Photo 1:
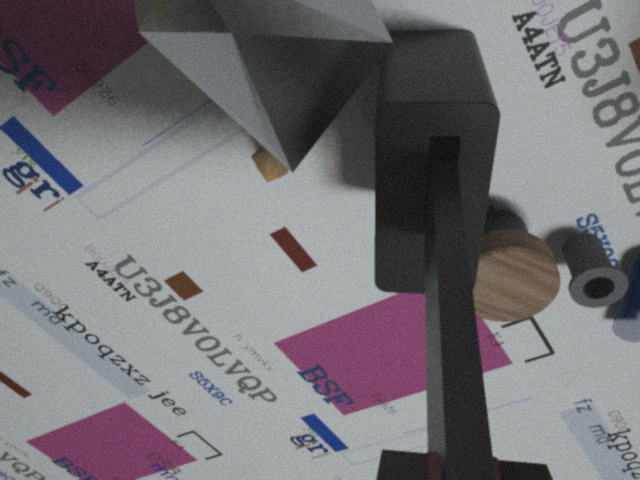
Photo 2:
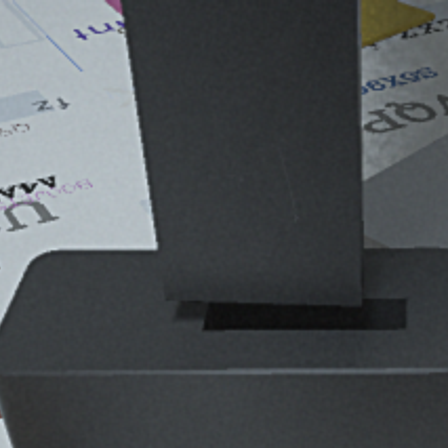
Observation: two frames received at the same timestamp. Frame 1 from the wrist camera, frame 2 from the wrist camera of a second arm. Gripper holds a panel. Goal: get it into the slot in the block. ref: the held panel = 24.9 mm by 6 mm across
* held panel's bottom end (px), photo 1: (439, 204)
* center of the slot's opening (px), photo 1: (441, 182)
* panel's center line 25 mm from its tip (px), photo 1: (443, 263)
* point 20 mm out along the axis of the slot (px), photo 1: (445, 226)
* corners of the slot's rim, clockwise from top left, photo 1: (430, 135), (460, 135), (451, 223), (424, 223)
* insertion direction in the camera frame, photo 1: [0.12, -0.60, 0.79]
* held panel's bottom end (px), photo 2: (266, 292)
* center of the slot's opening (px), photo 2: (306, 314)
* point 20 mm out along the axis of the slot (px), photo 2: (294, 171)
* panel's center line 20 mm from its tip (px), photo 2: (254, 142)
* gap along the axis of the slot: 3.3 mm
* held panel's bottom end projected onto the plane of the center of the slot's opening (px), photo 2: (268, 313)
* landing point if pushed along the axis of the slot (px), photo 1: (439, 198)
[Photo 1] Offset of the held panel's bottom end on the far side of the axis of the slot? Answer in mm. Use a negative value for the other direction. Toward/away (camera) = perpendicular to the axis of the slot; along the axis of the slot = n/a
4.8
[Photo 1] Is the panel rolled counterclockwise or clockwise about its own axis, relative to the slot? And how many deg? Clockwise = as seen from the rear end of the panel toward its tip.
clockwise, 1°
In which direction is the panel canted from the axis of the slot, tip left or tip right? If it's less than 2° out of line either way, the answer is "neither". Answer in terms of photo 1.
neither
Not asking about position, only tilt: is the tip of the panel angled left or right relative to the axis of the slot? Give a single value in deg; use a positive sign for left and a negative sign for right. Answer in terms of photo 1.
-1
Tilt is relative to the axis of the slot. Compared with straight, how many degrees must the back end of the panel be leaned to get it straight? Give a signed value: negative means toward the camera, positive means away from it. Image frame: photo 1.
+2°
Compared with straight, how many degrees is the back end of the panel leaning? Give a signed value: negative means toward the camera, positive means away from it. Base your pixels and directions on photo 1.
-2°
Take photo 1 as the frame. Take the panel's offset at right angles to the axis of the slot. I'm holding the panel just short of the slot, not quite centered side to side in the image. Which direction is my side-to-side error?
Leftward.
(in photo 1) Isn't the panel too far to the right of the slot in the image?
No
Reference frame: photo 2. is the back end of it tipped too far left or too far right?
right
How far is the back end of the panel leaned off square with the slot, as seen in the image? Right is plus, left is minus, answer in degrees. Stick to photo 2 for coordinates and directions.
2°
